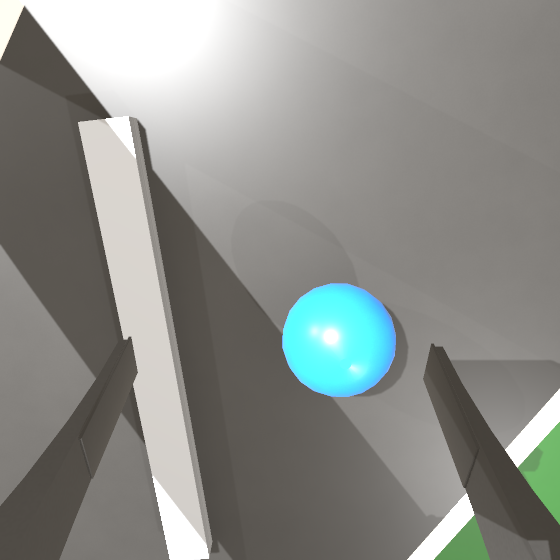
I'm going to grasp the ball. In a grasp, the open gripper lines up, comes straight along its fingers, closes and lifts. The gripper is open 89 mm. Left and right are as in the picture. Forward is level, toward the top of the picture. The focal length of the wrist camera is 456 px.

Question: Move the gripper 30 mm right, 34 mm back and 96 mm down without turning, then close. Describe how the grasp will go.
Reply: It's held firmly, and lifts cleanly.

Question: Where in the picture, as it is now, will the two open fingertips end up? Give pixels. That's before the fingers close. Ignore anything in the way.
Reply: (255, 337) and (424, 341)

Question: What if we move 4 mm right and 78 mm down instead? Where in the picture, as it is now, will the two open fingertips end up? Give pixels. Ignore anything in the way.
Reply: (196, 285) and (386, 289)

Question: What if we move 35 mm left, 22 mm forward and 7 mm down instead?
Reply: (22, 278) and (310, 284)
